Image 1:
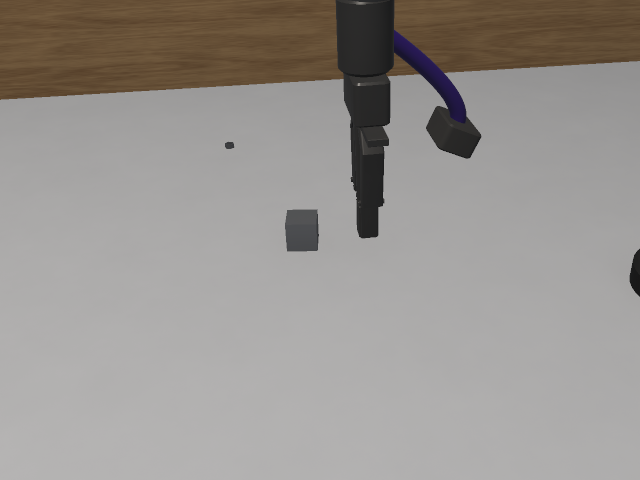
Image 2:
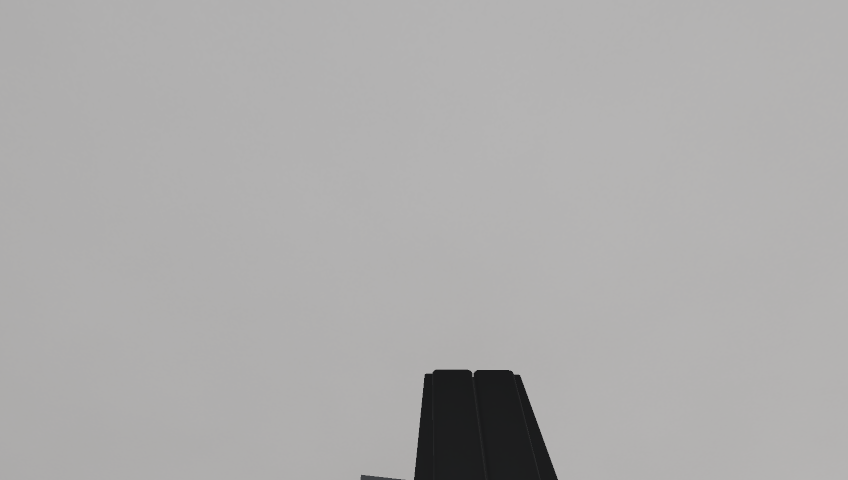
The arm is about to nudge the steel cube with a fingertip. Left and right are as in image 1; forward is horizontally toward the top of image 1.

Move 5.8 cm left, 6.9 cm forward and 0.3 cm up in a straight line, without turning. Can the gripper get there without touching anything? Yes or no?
Yes
